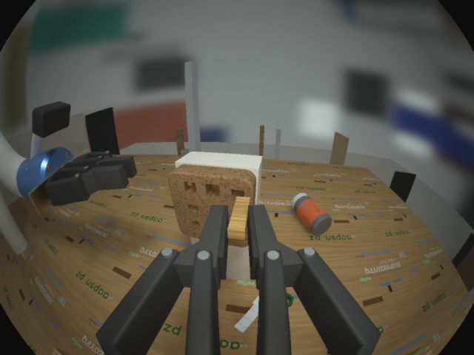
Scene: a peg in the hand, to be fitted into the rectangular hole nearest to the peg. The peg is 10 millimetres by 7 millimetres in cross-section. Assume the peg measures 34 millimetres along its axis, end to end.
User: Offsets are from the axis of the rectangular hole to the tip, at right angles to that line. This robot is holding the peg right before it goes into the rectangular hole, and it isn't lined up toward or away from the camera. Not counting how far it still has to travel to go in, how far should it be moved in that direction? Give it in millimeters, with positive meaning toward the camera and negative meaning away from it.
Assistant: -2.6 mm
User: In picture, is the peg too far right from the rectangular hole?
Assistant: Yes
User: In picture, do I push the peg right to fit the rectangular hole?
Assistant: No
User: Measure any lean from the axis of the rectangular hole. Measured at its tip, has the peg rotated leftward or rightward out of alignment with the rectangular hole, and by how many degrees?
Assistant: Leftward, 4.7°
